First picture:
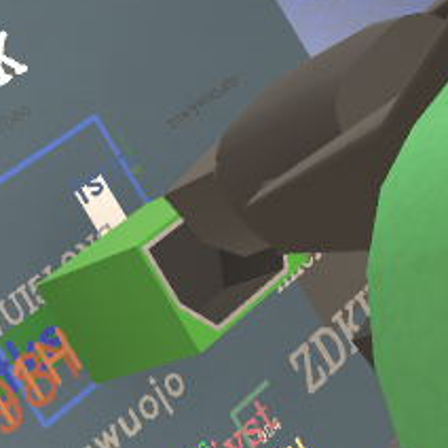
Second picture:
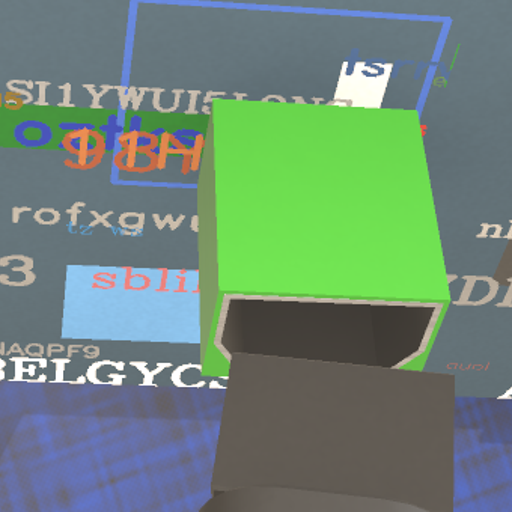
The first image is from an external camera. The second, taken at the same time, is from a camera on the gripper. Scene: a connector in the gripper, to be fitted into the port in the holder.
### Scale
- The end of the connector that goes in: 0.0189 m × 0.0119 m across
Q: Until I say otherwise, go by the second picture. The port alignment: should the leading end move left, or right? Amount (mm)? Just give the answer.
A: 1.1 mm left
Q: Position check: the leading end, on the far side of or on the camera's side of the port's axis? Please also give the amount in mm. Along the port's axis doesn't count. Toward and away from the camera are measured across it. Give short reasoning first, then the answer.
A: The second picture: leading end at (340, 402), port at (322, 338)
The first picture: leading end at (245, 182), port at (225, 253)
Let g be the gap along the axis, d the offset away from the second picture's camera, and s the offset to the right in the second picture
s ≈ 1.1 mm
In the second picture it looks 5.5 mm out along the axis: 0.85 g + 0.52 d = 5.5
In the first picture it looks -6.9 mm across the axis (down is positive): 0.89 d - 0.47 s = -6.9
Solving: g = 10.9 mm, d = -7.2 mm
Answer: 7.2 mm to the camera's side
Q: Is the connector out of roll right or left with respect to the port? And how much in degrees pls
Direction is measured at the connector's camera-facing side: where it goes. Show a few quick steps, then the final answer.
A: Across its leading end, its midline runs from (233, 391) to (449, 414)
Matched to the port, that would run from (234, 381) to (447, 423)
So it's rolled about 9° left
Answer: 9 deg left
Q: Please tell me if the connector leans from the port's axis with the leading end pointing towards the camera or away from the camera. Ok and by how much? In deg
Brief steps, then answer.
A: If it were straight, the connector would be seen about 61° from end-on
It's seen about 56° from end-on
Its rear end leans 61 - 56 = 5° towards the camera, so its leading end points away from the camera
Answer: 5 deg away
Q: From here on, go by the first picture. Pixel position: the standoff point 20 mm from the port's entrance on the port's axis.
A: (328, 215)
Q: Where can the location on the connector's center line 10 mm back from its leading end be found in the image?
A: (285, 164)
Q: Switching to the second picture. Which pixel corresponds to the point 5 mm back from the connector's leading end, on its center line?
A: (336, 453)
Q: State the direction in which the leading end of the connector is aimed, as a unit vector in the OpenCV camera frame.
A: [0.14, -0.60, 0.79]
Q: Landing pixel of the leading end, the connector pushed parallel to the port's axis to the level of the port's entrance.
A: (329, 296)
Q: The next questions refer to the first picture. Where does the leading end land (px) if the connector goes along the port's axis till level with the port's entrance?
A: (192, 204)
